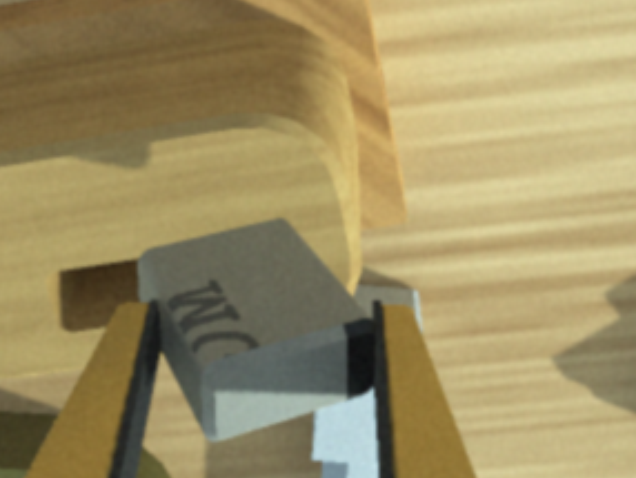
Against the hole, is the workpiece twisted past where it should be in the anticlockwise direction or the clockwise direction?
clockwise
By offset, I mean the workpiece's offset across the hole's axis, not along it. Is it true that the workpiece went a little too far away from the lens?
No
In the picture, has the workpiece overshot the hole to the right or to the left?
It has overshot to the right.
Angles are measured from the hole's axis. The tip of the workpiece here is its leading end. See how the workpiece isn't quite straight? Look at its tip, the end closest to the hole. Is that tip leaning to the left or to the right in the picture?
Left
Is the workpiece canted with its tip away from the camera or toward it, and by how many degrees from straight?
Tip away from the camera, 11.0°
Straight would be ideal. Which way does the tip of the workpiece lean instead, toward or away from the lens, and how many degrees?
Away from the lens, 11.0°
